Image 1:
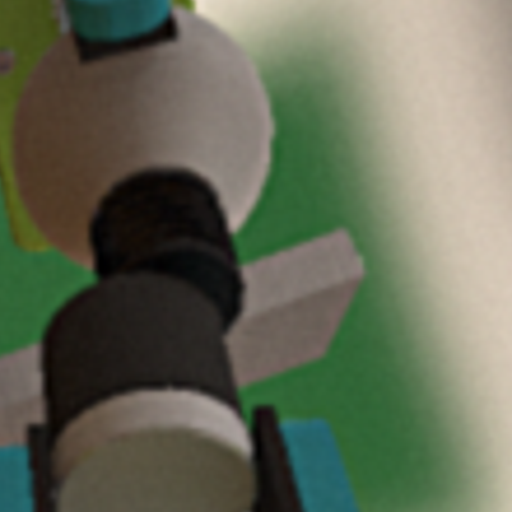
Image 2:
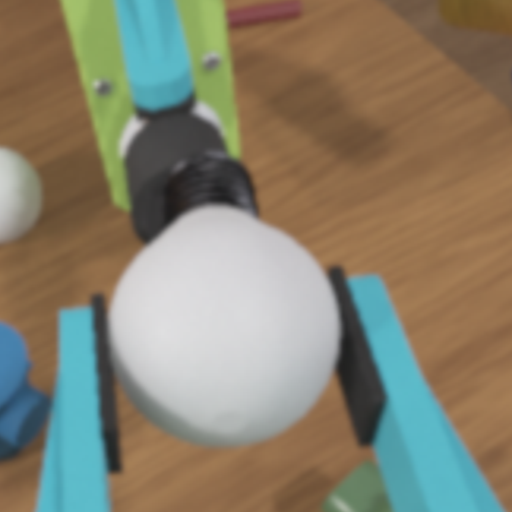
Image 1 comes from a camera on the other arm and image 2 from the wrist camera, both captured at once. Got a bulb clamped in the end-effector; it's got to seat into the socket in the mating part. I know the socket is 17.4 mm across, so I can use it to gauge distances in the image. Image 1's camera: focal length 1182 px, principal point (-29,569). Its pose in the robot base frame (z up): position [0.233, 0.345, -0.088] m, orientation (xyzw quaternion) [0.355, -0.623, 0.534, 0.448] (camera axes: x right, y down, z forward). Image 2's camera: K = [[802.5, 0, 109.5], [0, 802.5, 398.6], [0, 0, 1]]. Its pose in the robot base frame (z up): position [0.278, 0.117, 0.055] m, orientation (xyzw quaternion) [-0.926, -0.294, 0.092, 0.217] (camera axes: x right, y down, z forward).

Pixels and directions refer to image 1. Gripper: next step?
Tilt the bulb's tail end 5 deg towards the camera, pivoting on its leading end. Shift the bulb 5.6 mm left and 3.8 mm away from the camera. Then push it straight in.
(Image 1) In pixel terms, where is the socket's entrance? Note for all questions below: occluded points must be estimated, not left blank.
(130,347)
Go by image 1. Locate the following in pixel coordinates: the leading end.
(173,307)
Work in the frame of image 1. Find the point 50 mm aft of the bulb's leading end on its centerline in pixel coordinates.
(130,104)
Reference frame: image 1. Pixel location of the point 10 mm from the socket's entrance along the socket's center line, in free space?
(122,292)
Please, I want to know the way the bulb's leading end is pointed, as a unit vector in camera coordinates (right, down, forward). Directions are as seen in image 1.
[0.01, 0.73, -0.68]
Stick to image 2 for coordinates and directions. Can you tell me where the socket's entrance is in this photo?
(186,212)
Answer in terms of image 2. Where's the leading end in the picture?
(208,188)
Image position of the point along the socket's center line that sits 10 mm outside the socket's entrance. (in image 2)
(193,245)
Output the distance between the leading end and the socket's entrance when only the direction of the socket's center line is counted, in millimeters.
0.8 mm
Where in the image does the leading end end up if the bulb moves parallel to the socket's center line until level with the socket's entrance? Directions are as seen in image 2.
(207,186)
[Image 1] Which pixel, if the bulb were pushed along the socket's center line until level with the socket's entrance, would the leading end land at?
(174,312)
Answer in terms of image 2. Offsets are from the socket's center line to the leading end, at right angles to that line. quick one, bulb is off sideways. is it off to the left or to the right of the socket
to the right
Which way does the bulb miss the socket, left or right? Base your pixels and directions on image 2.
right
